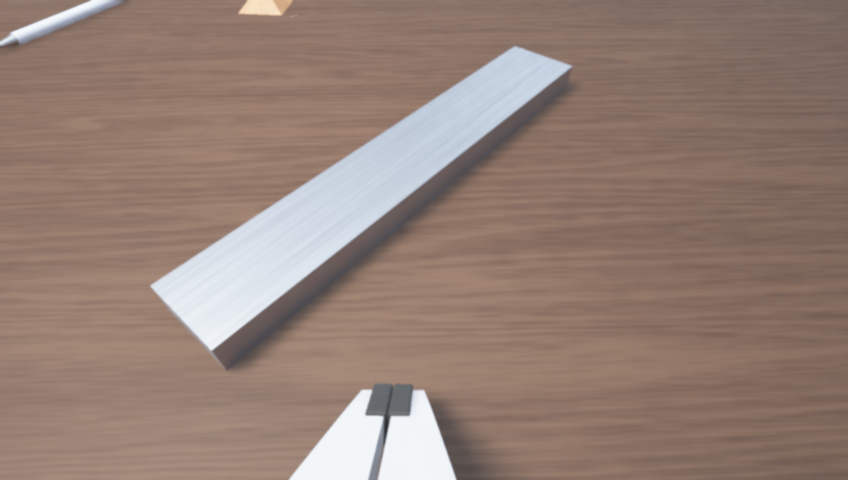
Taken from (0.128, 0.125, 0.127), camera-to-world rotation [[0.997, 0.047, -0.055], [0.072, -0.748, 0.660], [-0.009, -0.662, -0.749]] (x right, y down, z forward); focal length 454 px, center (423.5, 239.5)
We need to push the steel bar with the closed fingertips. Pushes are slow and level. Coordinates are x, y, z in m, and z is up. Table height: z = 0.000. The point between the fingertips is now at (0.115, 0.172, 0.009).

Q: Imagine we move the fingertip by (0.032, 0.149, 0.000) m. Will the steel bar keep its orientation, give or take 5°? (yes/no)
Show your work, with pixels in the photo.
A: The push goes from (393, 397) to (496, 97).
In the photo, it goes mostly up.
The center of mass is at (411, 162).
The push's line passes right of the center of mass.
Pushing up, right of the center of mass, turns it counterclockwise.
Answer: no

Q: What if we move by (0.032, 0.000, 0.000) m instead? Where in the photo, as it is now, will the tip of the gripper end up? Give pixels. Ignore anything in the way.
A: (513, 405)

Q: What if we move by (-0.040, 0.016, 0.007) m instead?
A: (256, 324)

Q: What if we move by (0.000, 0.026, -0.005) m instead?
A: (404, 321)

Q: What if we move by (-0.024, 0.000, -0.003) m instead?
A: (306, 397)

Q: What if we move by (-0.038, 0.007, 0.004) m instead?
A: (258, 357)

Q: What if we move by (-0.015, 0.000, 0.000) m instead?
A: (336, 394)

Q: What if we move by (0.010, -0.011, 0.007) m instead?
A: (426, 431)
